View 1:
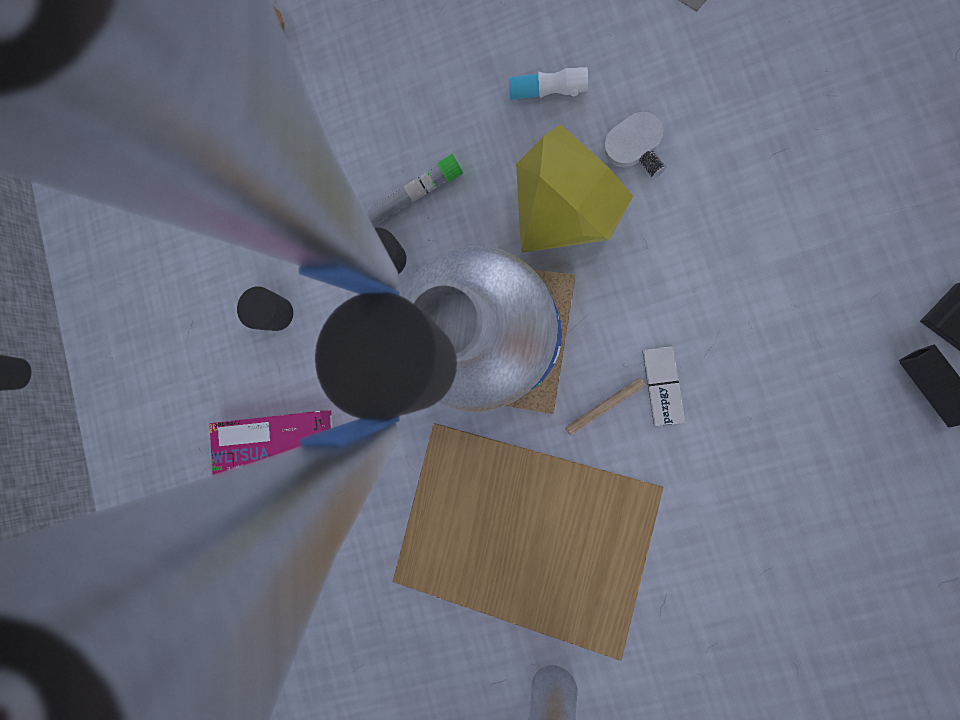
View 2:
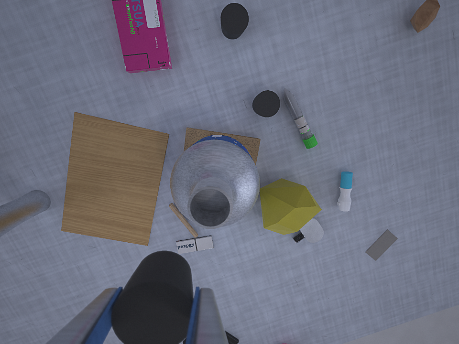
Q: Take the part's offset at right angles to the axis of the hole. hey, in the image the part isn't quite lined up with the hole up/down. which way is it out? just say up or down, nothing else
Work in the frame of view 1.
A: down
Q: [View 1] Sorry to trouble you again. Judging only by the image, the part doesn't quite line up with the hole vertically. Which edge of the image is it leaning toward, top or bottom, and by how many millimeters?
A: Bottom, 15 mm
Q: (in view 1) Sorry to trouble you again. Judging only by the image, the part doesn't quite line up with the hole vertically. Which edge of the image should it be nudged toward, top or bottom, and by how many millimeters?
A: Top, 15 mm
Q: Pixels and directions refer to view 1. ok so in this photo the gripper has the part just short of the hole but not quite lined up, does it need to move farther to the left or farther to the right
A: farther to the left
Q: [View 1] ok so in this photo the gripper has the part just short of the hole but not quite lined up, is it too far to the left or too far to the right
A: too far to the right
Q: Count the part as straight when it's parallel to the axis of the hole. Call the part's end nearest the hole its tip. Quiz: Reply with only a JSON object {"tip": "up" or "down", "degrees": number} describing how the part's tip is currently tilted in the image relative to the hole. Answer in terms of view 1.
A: {"tip": "down", "degrees": 6}
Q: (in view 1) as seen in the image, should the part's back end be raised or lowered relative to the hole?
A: it should be lowered.
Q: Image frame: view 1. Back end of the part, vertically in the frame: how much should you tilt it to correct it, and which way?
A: 6°, down
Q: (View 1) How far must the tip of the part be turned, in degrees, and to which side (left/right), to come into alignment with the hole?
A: 2 degrees, left
